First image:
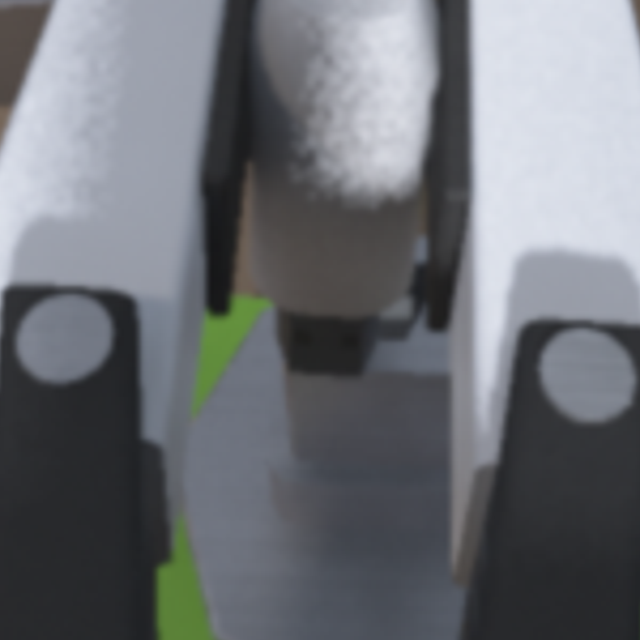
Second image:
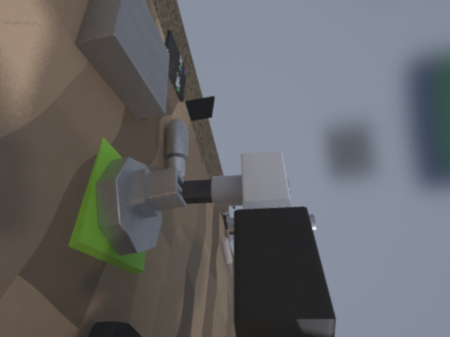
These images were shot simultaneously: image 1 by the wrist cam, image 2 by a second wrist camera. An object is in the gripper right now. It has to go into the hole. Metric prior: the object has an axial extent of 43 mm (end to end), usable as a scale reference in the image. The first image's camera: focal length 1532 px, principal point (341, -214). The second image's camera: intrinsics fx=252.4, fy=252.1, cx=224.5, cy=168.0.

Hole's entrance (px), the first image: (372, 299)
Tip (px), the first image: (327, 333)
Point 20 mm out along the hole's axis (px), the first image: (365, 131)
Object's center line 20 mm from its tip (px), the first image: (336, 186)
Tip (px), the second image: (185, 193)
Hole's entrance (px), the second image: (180, 186)
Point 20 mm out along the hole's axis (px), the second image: (224, 178)
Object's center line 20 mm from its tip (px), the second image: (232, 190)
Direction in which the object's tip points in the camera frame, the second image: [-0.99, 0.06, 0.10]
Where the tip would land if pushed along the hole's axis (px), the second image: (178, 194)
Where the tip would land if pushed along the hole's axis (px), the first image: (328, 356)

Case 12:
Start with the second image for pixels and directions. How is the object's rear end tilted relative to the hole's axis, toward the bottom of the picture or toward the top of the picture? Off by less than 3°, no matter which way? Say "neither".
Down

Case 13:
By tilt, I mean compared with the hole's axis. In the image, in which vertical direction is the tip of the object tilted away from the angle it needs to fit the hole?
Up

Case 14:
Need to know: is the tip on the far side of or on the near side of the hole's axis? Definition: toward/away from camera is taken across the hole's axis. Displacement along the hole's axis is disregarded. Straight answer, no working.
Near side

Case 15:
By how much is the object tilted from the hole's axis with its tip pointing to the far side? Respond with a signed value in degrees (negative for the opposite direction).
-1

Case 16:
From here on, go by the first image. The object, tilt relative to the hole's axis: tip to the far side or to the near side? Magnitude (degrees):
7° to the far side

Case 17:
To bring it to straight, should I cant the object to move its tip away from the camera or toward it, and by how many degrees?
Tip toward the camera, 7°
